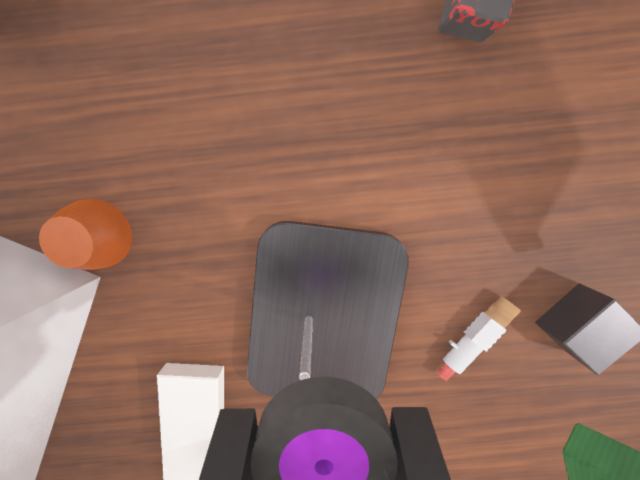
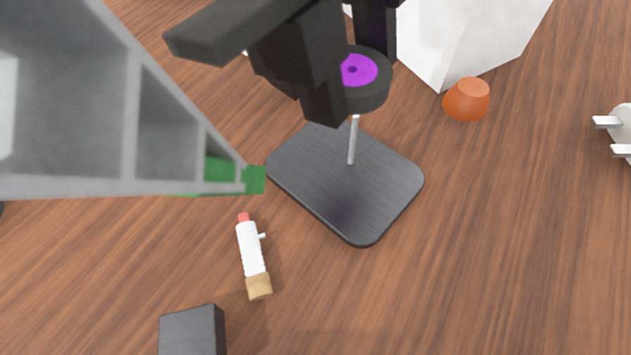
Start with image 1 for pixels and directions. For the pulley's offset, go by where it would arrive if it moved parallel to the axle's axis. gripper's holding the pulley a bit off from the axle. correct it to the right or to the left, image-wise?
to the left
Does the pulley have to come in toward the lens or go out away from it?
in
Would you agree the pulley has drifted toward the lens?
No
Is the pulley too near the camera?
No
